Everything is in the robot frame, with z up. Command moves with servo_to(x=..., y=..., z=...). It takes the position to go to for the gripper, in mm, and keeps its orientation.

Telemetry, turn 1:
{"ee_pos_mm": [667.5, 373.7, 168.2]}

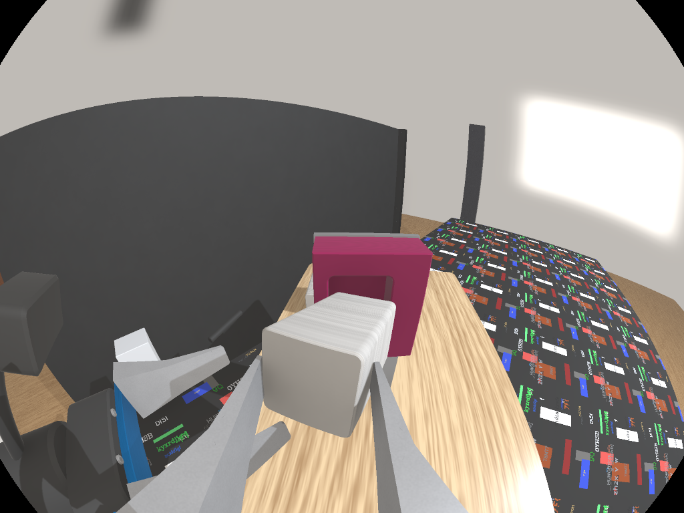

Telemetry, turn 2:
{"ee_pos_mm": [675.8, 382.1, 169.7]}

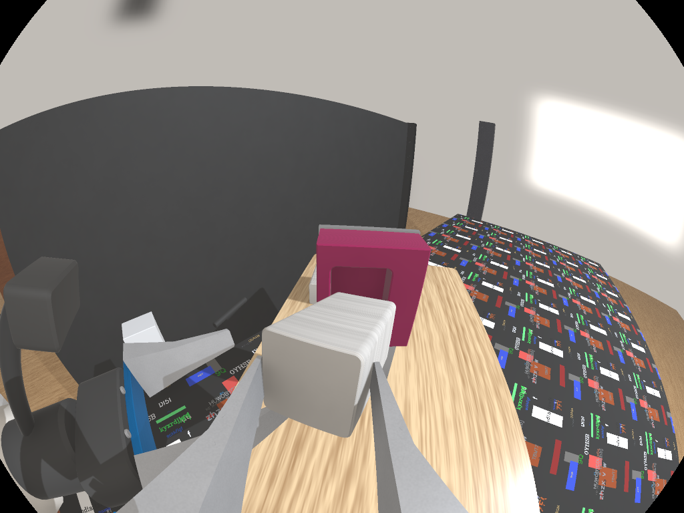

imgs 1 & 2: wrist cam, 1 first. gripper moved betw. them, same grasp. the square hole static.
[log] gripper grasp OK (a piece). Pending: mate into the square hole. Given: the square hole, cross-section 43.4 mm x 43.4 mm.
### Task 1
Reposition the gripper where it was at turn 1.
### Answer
servo_to(x=667.5, y=373.7, z=168.2)
